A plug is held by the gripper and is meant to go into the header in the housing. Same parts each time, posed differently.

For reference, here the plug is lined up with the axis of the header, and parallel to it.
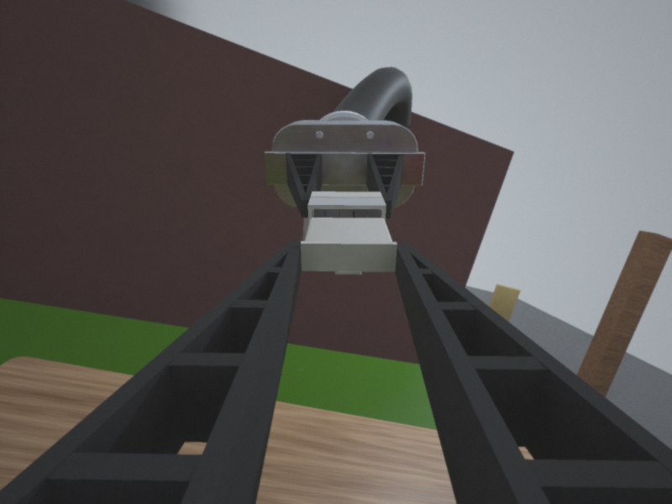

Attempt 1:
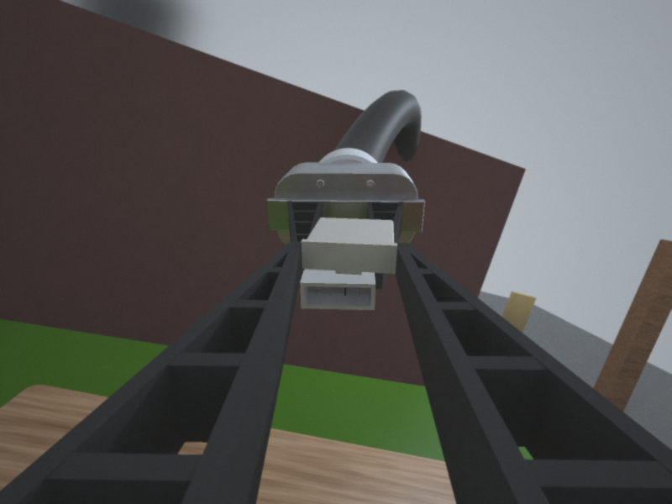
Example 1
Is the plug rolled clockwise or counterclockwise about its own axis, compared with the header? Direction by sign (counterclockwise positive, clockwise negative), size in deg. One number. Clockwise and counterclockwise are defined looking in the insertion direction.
0
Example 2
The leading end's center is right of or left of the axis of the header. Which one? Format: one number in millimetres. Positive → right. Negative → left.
5
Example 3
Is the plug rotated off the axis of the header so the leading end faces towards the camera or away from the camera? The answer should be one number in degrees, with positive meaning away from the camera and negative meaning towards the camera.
0
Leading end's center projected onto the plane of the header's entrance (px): (355, 227)

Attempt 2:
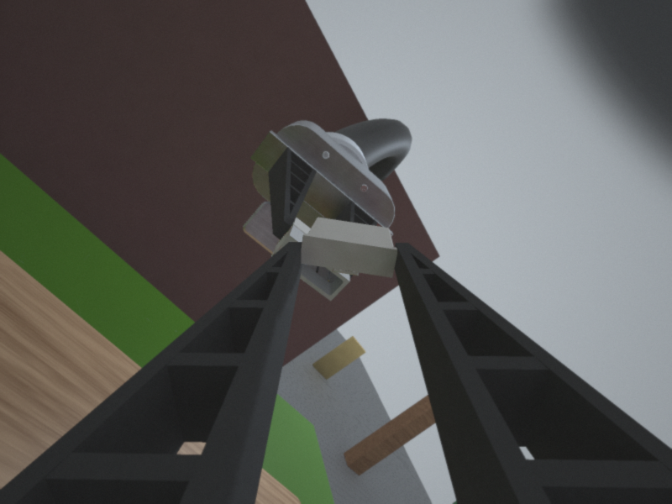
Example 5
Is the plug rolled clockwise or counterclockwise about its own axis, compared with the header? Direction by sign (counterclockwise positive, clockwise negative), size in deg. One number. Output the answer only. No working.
33
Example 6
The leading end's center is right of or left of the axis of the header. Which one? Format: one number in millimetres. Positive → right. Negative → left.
14
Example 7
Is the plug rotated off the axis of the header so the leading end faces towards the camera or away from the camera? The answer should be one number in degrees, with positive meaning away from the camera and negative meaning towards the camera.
4
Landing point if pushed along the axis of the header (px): (351, 230)

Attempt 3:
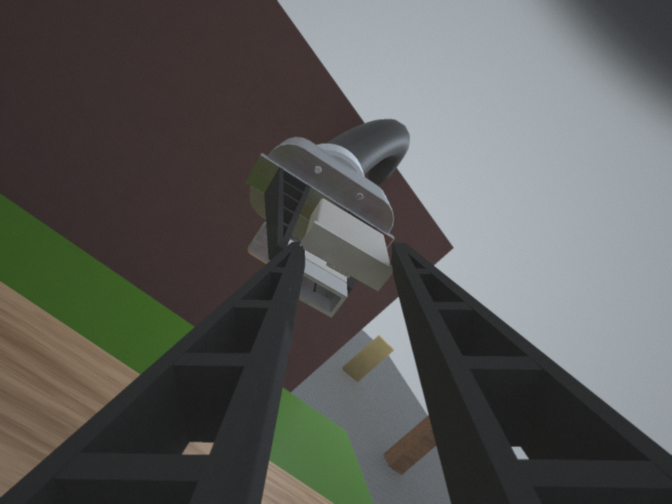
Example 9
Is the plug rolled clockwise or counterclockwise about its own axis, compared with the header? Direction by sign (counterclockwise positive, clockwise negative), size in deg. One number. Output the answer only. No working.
1
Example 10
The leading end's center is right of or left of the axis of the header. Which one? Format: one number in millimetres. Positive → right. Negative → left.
13
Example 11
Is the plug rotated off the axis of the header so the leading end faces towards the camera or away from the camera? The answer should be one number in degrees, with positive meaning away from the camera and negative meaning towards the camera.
-3
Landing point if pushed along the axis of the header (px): (347, 223)

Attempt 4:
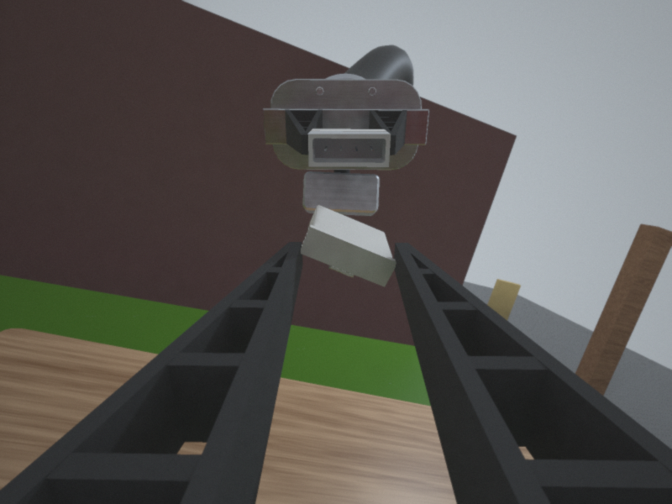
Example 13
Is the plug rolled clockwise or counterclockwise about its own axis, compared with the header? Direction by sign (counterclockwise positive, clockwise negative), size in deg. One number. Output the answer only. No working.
-23
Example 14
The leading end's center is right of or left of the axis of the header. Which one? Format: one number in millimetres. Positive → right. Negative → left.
-1
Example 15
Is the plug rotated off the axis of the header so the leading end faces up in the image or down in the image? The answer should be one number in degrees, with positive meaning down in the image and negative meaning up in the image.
0
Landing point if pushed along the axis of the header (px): (346, 217)

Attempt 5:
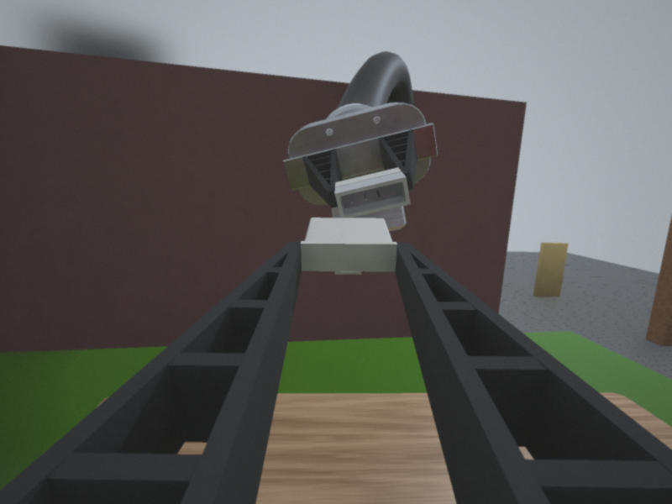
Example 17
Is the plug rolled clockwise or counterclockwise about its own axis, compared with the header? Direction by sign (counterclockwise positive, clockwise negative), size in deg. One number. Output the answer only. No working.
-14
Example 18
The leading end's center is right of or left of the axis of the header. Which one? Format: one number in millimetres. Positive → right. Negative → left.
-12
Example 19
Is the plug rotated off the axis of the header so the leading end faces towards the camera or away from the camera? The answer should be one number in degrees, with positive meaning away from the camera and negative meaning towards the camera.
0
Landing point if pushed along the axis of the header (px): (346, 209)

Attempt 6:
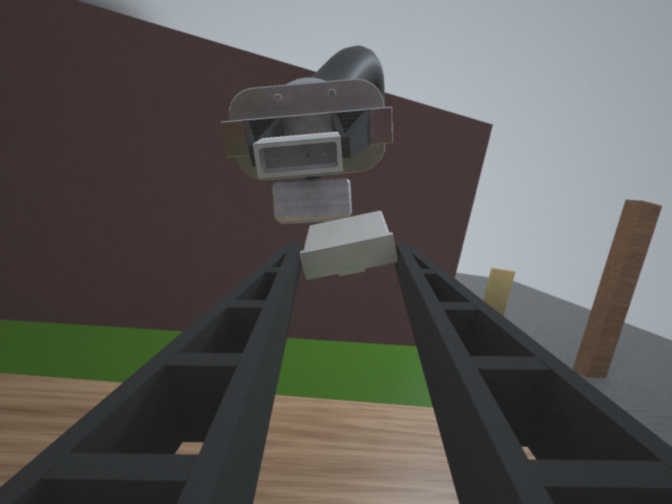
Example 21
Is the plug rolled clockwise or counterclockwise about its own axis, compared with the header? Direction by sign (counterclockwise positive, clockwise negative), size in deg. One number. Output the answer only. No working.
8
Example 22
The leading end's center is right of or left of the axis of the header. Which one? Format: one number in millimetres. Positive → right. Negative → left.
17
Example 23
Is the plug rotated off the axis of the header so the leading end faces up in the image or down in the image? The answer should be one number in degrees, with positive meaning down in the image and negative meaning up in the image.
0
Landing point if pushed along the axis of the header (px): (346, 225)

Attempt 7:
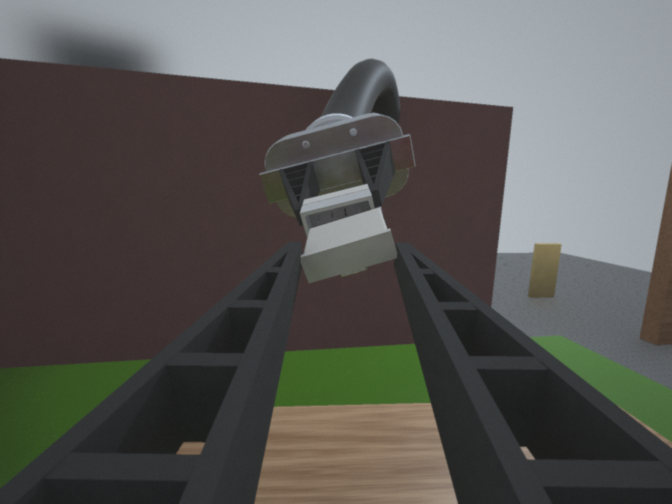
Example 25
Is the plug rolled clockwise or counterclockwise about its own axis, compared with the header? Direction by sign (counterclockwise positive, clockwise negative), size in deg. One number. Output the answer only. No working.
4
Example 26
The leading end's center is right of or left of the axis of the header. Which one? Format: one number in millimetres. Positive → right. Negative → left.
3
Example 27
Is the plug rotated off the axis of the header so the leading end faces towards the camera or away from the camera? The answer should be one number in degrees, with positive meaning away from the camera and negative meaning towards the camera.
0
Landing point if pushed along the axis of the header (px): (345, 214)
